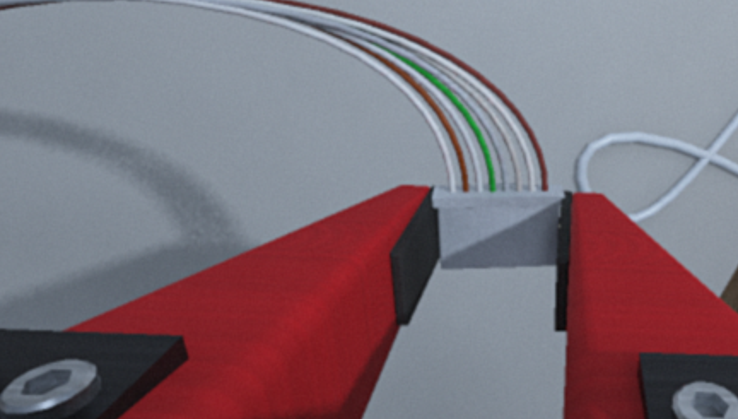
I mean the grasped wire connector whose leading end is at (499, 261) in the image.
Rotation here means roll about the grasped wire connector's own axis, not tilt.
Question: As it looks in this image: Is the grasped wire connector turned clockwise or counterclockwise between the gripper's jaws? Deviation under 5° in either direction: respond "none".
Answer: counterclockwise

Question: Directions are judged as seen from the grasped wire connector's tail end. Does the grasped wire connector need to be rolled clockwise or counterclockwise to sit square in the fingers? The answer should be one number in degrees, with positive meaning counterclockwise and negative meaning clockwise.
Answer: -8
